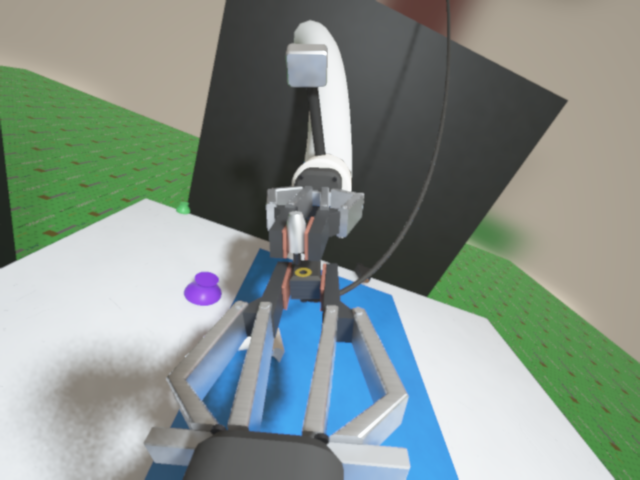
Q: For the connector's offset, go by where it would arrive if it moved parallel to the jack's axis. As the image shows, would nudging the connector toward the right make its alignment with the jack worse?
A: No
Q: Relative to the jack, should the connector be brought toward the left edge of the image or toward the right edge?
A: It should be brought toward the right edge.
